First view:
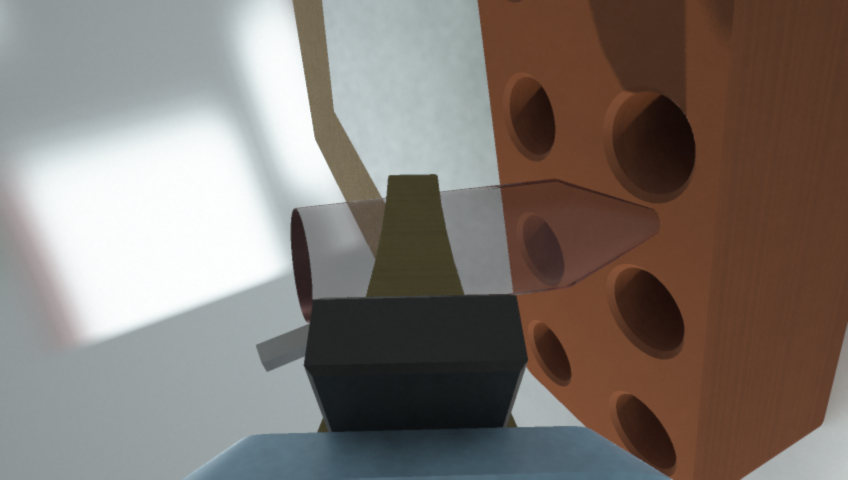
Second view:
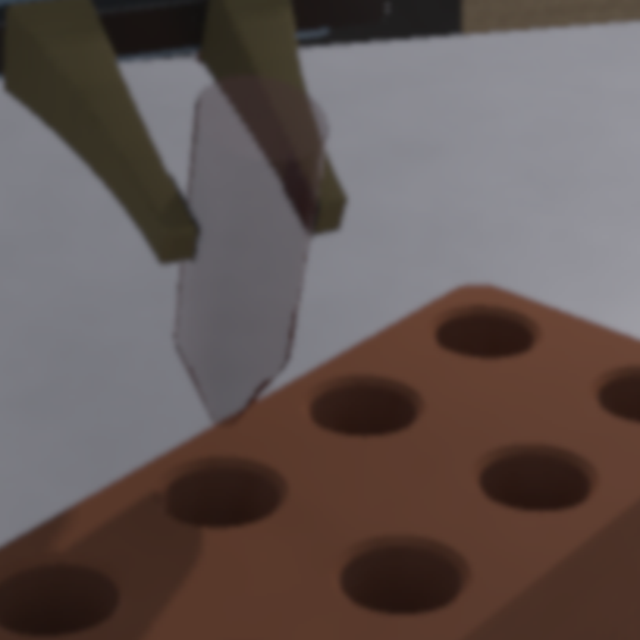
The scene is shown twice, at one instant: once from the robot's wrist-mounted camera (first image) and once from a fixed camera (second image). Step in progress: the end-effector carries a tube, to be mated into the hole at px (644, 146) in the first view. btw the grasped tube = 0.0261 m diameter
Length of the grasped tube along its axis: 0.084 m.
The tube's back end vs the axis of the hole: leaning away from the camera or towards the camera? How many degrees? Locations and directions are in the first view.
11° away
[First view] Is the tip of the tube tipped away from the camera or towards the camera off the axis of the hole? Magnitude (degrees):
11° towards
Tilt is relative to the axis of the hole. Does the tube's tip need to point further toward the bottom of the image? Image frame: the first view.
No
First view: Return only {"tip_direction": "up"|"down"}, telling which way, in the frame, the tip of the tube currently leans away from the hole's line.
{"tip_direction": "down"}
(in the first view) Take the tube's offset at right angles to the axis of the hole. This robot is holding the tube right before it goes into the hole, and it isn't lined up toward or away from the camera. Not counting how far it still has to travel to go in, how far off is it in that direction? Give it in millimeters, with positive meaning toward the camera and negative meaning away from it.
+2 mm
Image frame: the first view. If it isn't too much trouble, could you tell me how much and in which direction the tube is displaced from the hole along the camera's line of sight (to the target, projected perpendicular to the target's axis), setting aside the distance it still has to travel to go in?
2 mm toward the camera
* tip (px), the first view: [652, 221]
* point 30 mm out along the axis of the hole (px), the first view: [547, 181]
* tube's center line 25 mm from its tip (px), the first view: [552, 234]
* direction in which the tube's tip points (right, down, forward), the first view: [0.99, -0.12, 0.09]
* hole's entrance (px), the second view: [221, 491]
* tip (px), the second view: [223, 416]
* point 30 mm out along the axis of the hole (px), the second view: [214, 373]
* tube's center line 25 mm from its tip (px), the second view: [233, 337]
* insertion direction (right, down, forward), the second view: [-0.07, 0.78, 0.62]
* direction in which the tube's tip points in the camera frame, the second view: [-0.24, 0.58, 0.78]
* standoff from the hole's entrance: 9 mm
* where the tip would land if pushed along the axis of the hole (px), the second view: [225, 449]
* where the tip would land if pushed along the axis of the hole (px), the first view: [680, 210]
